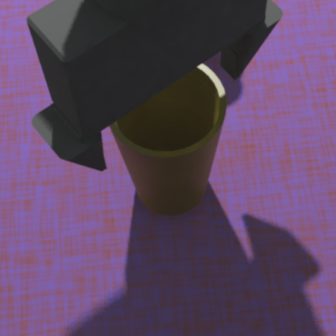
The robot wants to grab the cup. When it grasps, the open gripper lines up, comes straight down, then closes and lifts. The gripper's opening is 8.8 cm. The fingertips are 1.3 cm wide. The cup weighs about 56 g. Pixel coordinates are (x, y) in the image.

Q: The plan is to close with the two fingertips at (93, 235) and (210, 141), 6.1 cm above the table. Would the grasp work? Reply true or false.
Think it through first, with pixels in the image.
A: Way in: a finger hits the cup at (219, 114).
Answer: false
